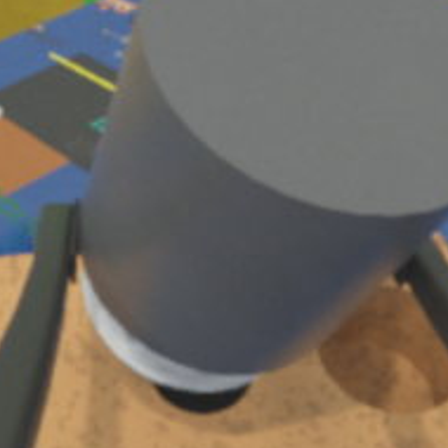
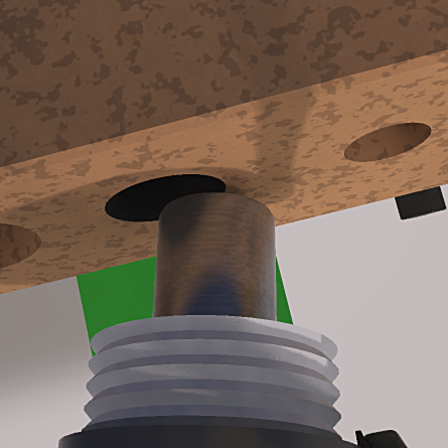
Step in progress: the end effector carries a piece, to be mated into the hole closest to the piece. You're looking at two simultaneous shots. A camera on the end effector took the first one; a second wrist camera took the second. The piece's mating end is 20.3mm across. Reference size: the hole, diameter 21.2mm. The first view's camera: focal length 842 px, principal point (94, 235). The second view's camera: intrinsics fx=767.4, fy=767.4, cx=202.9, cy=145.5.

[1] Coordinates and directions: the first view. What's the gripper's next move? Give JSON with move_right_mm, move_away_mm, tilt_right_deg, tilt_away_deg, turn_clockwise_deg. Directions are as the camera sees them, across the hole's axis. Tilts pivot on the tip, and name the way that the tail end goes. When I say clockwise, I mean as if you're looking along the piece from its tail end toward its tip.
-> {"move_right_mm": 8.5, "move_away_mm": -3.6, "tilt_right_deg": -13, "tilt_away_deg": 5, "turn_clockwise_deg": 0}
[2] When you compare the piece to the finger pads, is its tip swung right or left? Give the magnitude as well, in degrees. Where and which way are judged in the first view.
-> 11 deg left
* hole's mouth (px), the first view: (200, 366)
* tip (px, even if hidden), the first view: (159, 338)
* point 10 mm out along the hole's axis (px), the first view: (203, 340)
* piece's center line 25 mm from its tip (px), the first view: (193, 281)
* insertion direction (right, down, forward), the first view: [0.04, 0.60, 0.80]
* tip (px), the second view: (217, 216)
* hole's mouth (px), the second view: (165, 199)
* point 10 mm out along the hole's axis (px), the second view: (176, 254)
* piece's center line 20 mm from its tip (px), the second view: (214, 328)
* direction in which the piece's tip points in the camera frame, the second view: [0.03, -0.87, 0.49]
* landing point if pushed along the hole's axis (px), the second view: (213, 198)
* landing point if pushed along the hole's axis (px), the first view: (159, 346)
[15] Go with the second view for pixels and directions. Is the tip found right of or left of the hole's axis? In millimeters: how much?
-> 8 mm right
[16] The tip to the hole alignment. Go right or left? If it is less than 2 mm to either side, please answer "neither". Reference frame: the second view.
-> left
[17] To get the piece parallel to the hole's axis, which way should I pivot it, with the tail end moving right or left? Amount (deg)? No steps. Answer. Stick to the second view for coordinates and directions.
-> 13 deg right
